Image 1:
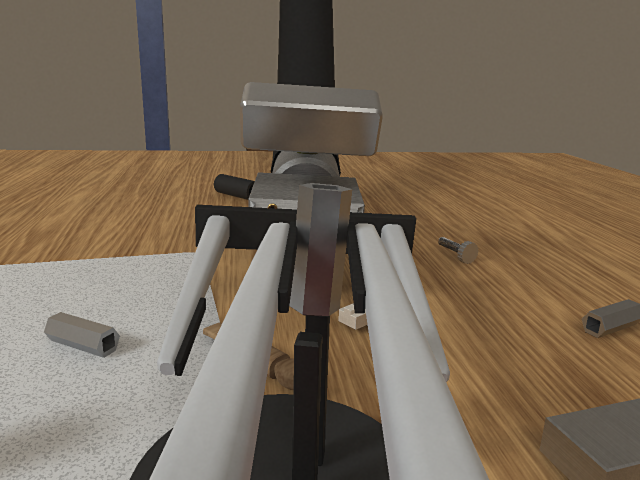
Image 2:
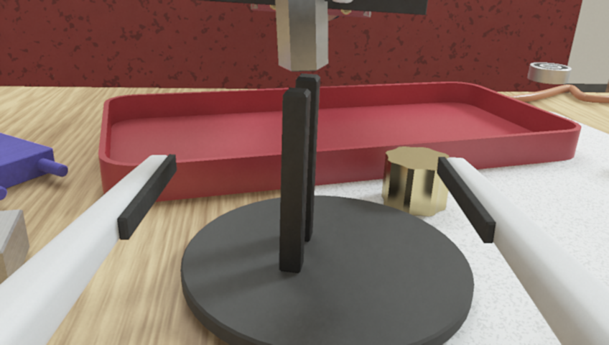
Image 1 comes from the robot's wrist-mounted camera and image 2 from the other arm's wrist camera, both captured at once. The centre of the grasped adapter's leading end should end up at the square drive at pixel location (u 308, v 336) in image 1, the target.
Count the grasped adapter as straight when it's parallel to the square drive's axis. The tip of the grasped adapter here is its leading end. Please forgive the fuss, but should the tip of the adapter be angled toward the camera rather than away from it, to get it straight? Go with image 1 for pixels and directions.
No
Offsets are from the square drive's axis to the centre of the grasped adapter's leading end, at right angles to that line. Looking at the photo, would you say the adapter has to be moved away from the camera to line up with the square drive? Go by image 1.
No
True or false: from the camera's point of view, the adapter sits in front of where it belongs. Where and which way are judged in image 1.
False
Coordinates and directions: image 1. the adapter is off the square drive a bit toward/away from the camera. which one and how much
away, 7 mm
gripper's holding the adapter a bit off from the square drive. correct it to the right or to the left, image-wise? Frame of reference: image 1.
to the left
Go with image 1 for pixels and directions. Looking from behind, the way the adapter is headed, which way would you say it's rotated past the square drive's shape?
Counterclockwise.
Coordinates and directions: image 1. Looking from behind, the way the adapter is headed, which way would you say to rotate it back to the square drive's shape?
Clockwise.
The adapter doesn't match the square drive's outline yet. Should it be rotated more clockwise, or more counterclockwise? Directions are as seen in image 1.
It should be rotated more clockwise.
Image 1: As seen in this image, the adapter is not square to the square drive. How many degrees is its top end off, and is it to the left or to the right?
4 degrees, to the right
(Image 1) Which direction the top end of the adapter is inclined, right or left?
It is inclined to the right.
